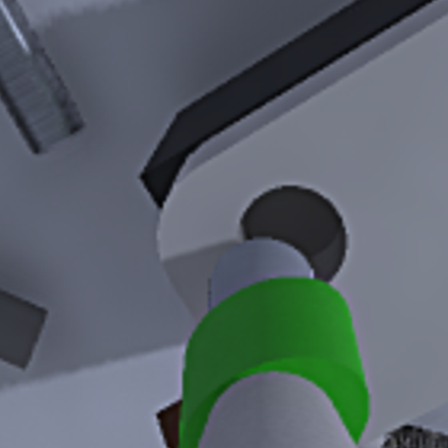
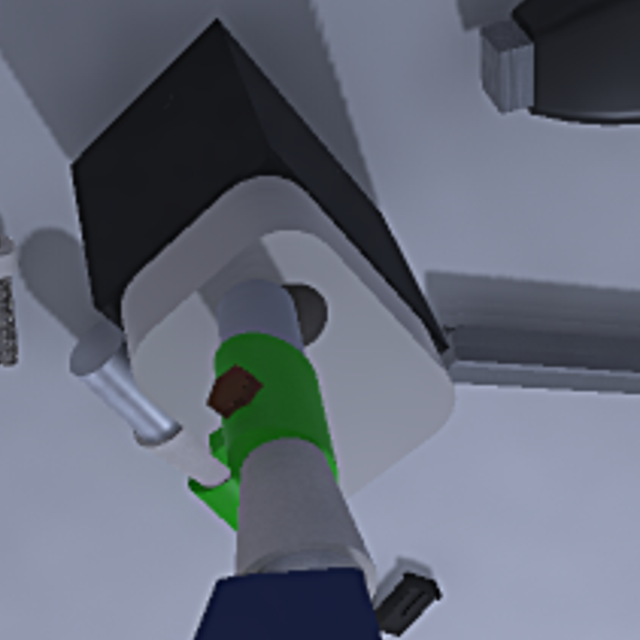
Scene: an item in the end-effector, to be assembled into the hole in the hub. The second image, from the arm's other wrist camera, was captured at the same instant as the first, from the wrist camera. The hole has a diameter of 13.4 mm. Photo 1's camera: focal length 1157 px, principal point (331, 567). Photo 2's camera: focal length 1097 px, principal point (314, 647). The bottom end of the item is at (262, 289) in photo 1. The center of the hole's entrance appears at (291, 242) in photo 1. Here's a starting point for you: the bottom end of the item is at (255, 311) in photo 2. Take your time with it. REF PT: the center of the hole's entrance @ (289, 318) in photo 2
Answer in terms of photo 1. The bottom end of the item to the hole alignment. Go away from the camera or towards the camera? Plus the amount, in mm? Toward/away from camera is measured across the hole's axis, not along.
towards, 6 mm

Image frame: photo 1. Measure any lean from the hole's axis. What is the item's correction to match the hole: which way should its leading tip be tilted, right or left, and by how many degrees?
Right, 4 degrees

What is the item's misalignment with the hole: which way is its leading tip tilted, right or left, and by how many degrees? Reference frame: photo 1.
Left, 4 degrees

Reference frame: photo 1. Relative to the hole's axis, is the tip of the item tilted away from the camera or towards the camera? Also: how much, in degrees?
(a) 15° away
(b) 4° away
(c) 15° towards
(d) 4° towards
d

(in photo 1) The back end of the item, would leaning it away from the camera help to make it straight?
No
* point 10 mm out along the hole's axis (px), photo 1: (290, 265)
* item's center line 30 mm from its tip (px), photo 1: (271, 400)
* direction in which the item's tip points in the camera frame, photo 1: [-0.08, -0.57, 0.82]
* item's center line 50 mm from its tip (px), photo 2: (296, 537)
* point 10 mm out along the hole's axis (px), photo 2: (302, 353)
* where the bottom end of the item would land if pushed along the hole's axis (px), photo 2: (254, 308)
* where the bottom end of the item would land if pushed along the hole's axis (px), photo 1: (262, 287)
